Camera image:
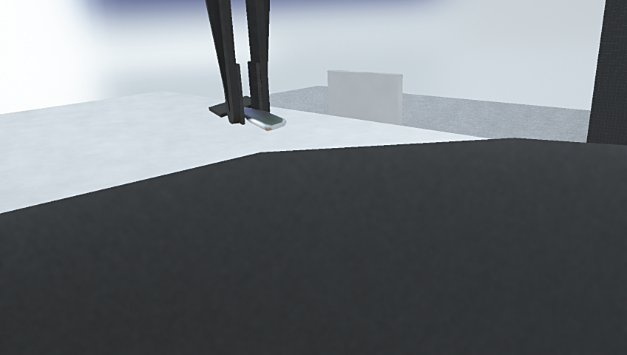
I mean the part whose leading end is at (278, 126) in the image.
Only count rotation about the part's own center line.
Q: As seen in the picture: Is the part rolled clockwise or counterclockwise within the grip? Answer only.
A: counterclockwise
